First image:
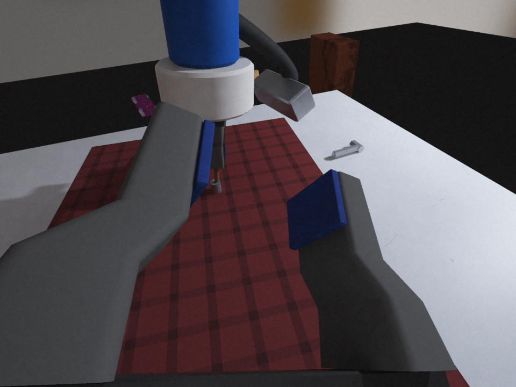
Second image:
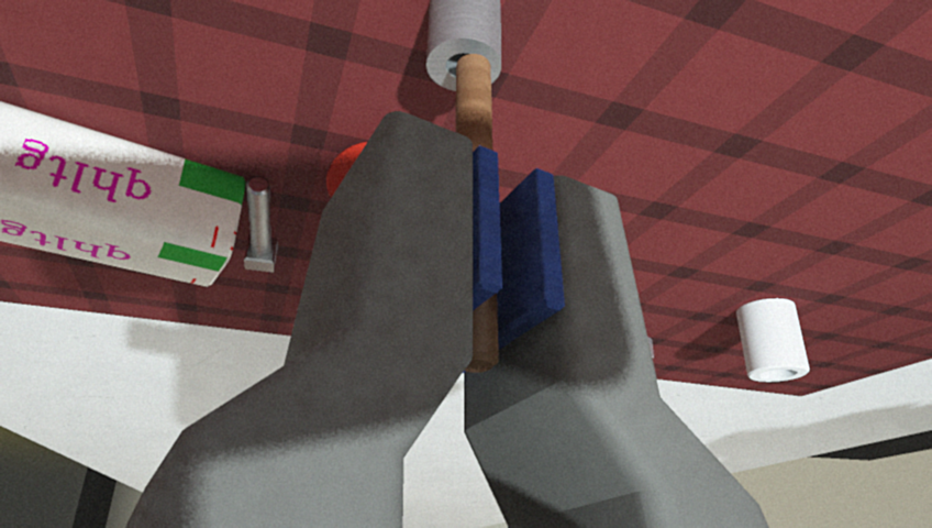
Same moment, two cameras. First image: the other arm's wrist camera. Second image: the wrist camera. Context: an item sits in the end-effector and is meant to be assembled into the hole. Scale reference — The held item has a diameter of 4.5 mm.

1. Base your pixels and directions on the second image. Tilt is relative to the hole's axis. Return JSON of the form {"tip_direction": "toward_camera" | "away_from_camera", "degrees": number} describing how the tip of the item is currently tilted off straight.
{"tip_direction": "away_from_camera", "degrees": 6}

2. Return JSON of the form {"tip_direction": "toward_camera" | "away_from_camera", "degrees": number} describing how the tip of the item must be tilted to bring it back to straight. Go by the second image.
{"tip_direction": "toward_camera", "degrees": 6}

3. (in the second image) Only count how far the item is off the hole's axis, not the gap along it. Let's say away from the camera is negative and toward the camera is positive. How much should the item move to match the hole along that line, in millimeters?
-2.2 mm

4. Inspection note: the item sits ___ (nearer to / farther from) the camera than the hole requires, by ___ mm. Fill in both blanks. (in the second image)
Nearer to, 2.2 mm

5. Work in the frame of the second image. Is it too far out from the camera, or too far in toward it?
Too far in toward the camera, 2.2 mm.

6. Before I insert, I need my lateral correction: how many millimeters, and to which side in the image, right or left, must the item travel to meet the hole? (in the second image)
1.2 mm, left

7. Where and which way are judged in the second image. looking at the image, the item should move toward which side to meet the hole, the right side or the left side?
the left side
